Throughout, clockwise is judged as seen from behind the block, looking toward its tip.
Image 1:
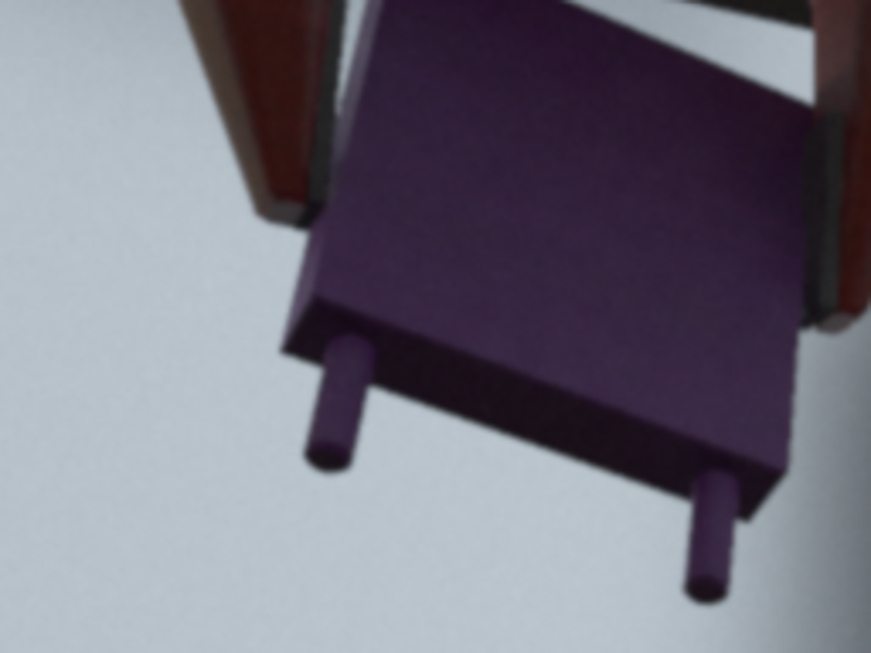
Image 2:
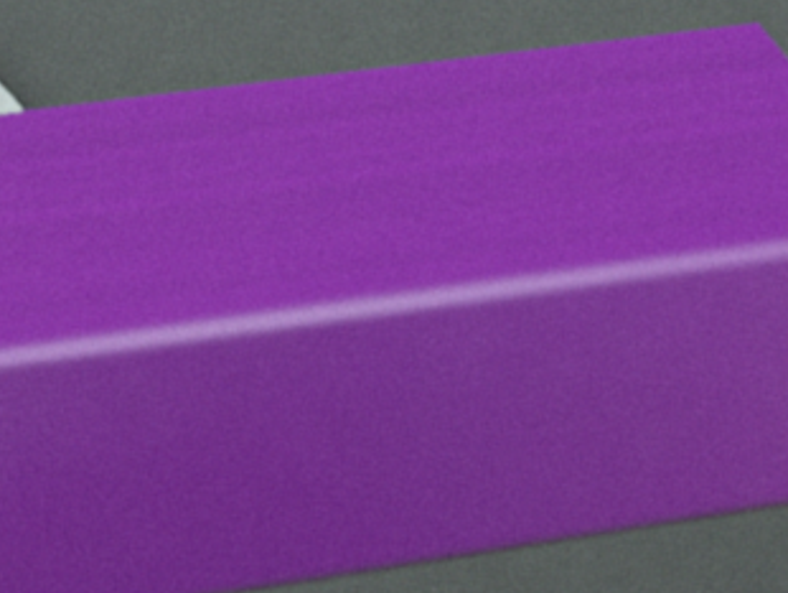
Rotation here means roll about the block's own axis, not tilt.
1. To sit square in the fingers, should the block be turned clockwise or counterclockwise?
clockwise
